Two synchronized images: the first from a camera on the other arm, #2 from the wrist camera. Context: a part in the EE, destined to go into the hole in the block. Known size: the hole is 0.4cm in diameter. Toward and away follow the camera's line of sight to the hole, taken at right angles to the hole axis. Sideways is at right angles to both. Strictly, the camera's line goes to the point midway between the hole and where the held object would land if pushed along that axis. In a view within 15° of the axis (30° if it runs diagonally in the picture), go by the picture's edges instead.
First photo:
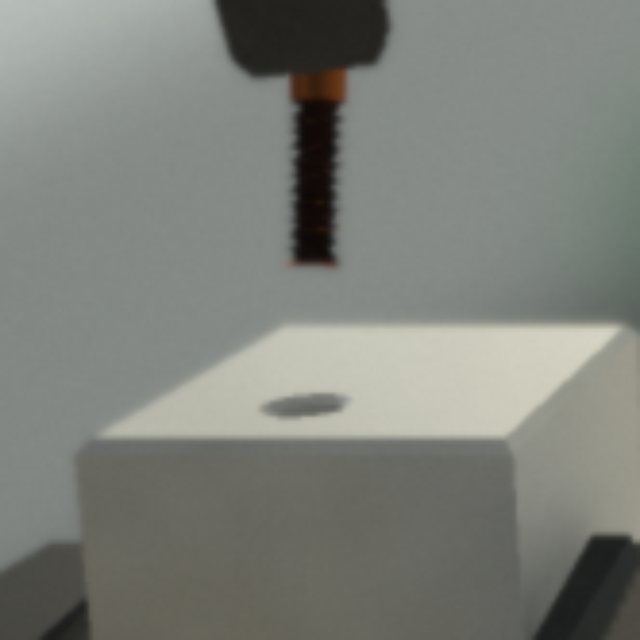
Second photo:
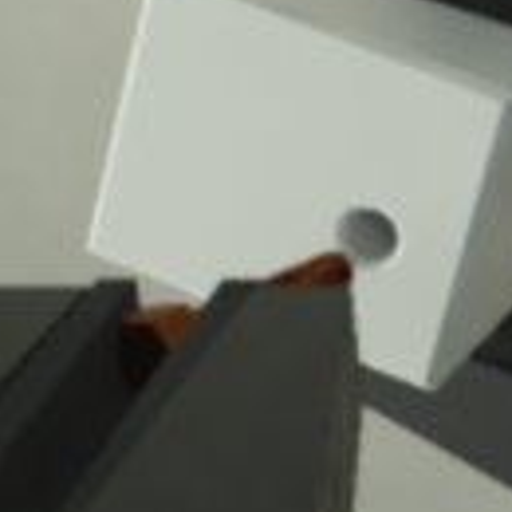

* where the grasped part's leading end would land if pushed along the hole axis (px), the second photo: (388, 226)
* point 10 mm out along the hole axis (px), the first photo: (292, 226)
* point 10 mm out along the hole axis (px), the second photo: (302, 295)
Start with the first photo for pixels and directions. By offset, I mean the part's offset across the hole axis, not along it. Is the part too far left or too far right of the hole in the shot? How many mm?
Right, 0.8 mm
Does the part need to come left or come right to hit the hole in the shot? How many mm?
Left, 0.8 mm
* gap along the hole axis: 8.0 mm
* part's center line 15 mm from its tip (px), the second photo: (179, 341)
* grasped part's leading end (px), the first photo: (312, 266)
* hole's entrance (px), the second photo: (369, 238)
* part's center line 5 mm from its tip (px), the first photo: (315, 173)
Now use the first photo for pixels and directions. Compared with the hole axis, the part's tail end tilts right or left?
right
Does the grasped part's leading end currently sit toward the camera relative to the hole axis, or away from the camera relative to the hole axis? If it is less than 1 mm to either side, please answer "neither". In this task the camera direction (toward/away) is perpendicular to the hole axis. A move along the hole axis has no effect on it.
toward
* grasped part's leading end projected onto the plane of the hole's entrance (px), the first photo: (323, 410)
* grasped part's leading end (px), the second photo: (336, 271)
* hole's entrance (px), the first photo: (306, 405)
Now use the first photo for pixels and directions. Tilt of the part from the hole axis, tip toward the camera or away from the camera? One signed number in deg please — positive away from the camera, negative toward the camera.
-10
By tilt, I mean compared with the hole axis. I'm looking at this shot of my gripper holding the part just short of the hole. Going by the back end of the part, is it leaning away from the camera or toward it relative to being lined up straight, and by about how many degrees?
Away from the camera, 10°
